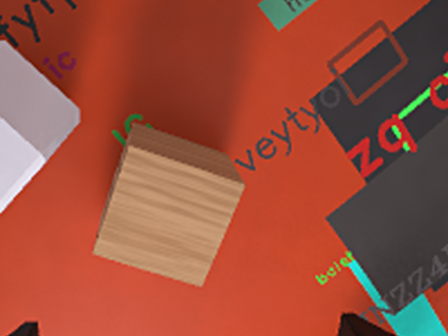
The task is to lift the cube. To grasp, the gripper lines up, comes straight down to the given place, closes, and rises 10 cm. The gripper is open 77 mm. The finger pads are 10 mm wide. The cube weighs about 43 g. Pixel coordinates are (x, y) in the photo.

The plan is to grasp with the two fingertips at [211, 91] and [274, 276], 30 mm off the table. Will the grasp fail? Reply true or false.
true
